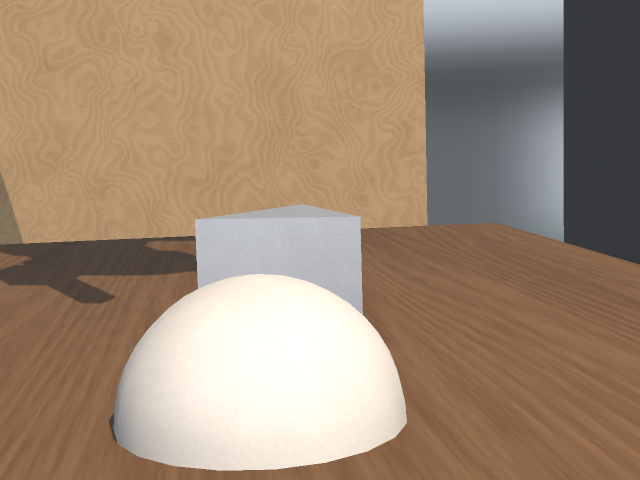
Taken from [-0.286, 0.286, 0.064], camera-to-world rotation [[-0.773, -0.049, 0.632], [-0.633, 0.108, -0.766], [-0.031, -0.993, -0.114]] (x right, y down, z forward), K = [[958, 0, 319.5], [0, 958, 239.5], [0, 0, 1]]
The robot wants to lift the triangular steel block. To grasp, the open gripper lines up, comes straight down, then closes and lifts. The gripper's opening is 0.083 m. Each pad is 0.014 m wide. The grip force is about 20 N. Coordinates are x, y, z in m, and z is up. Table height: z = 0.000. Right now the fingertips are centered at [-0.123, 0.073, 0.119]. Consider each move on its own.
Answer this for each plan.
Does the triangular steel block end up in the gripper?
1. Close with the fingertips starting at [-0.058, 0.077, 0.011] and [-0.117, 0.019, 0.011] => Yes
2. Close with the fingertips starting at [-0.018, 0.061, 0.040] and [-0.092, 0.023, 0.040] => No
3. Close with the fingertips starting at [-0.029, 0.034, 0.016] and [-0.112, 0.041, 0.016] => Yes
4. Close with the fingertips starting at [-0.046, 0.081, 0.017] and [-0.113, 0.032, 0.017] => Yes
